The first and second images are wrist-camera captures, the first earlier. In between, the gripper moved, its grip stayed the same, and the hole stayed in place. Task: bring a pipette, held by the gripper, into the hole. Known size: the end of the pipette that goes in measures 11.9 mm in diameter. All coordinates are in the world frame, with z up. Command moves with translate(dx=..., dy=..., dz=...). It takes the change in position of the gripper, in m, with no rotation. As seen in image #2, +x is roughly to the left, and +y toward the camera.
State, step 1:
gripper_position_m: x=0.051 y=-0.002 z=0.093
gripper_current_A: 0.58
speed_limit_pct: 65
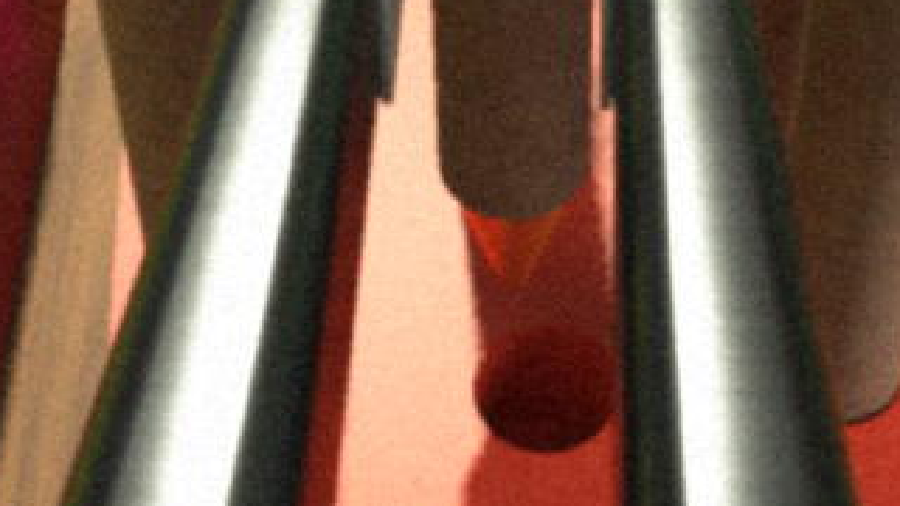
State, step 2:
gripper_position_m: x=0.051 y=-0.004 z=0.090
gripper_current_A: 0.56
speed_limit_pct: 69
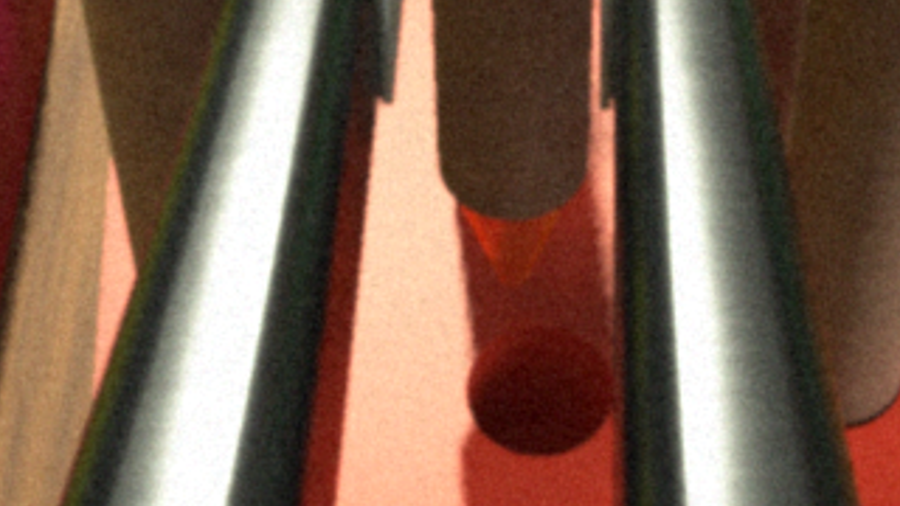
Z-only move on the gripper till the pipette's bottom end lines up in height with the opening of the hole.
translate(dx=0.000, dy=0.000, dz=-0.004)
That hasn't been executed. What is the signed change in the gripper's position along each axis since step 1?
x=0.000 y=-0.002 z=-0.003
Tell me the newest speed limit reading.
69%
